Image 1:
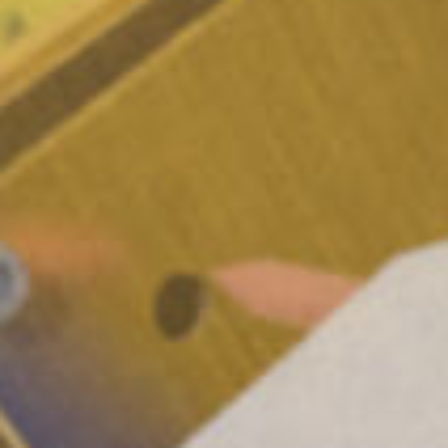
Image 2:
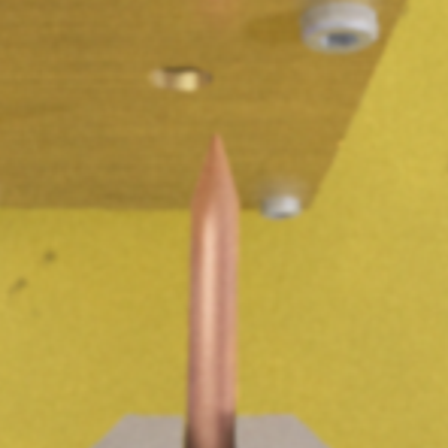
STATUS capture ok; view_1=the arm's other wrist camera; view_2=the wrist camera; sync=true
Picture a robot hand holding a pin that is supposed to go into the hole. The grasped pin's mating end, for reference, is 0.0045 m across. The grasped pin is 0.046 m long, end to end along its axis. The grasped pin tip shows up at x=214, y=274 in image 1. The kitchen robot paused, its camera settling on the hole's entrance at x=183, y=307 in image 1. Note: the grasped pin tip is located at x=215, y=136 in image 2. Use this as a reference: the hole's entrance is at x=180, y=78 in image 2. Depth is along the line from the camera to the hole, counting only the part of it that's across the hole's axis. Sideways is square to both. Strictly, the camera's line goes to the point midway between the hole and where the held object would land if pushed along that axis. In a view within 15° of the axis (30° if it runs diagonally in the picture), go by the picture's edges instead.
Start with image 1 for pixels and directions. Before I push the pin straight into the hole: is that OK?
Not yet. Swing the pin's back end 3.8° toward the top of the picture and 2.3° to the far side, pivoting on its leading end. Move the pin 3.3 mm toward the bottom of the picture and 1.6 mm to the far side. Then slide it straight in.
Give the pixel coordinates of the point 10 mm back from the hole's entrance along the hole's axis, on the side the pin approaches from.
x=258, y=322
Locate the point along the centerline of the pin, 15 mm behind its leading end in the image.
x=333, y=305
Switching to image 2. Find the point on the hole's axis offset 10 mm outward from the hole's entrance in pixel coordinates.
x=179, y=177
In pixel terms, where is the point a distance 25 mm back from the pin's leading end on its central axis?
x=211, y=397
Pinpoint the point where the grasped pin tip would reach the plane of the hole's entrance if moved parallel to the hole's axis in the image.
x=215, y=83
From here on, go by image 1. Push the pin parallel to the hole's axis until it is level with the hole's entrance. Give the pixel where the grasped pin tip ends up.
x=174, y=267
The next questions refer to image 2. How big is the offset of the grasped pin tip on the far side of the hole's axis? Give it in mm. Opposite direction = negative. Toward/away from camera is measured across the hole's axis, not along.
1.3
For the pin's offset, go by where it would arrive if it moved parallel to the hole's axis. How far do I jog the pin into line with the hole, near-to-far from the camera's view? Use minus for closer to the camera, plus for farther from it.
-1.3 mm
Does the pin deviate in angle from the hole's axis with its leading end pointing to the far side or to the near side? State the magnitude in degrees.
far side, 4.3°
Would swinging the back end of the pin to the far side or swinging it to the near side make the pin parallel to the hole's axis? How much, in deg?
far side, 4.3°
